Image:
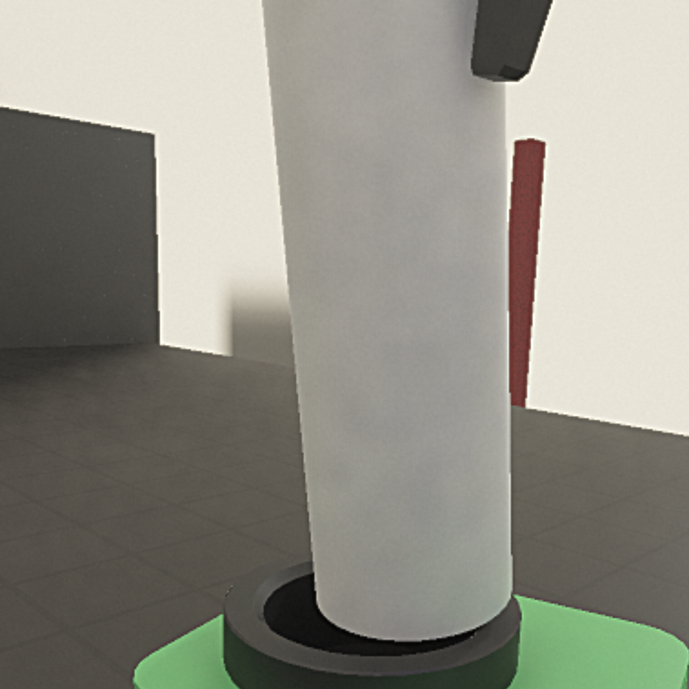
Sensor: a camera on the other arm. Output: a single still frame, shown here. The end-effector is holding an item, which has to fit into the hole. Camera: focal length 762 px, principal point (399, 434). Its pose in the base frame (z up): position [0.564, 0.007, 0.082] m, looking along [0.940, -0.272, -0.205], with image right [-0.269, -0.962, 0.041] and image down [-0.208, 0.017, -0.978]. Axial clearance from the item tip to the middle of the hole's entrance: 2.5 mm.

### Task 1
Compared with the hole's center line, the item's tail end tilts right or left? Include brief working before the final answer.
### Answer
Leading end at (413, 588)
50 mm back along its center line: (400, 334)
If it were straight, that would be at (425, 331)
The difference has a component of 25.4 px left
At about 5.56 px/mm, that's 25.4 / 5.56 = 4.6 mm
Its tail end leans asin(4.6 / 50) = 5° that way, so its leading end points right
=> left
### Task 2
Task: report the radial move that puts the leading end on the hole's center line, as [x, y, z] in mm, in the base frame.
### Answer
[2.2, 7.5, 0.0]
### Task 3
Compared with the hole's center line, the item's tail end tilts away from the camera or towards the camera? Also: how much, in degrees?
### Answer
towards, 5 degrees
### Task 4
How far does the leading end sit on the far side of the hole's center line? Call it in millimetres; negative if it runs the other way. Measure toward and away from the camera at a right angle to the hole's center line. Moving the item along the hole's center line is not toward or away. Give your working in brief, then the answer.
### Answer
Leading end at (413, 588), hole at (373, 598)
Gap along the axis ≈ 2.5 mm
Pushed straight in, it lands at (413, 599)
Its miss has a component of 0.0 px towards the camera
Scale that way ≈ 2.12 px/mm
Offset = 0.0 / 2.12 = 0.0 mm
=> 0.0
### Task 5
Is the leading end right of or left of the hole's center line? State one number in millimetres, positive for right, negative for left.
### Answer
7.8
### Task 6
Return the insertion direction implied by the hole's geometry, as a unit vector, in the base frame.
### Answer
[0.00, 0.00, -1.00]
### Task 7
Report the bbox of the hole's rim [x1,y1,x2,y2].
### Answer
[263, 558, 482, 650]
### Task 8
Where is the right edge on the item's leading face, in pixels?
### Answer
(510, 584)
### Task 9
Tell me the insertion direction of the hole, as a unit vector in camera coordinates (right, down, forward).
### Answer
[-0.04, 0.98, 0.21]
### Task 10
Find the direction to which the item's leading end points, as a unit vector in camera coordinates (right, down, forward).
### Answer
[0.05, 0.96, 0.28]
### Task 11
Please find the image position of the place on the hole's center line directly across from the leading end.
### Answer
(373, 586)
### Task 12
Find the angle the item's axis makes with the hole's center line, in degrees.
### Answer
7 degrees
